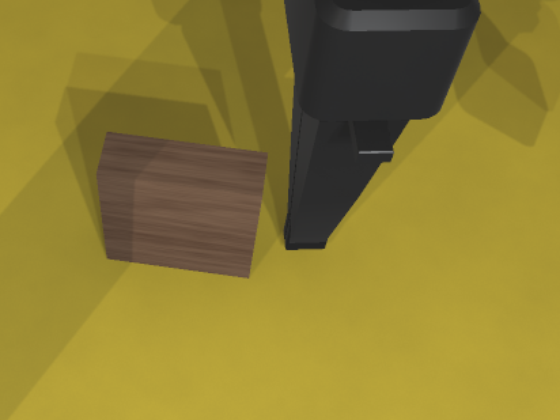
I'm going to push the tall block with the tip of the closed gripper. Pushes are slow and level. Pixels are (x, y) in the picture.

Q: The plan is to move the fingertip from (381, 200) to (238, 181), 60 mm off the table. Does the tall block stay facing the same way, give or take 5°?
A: Yes.
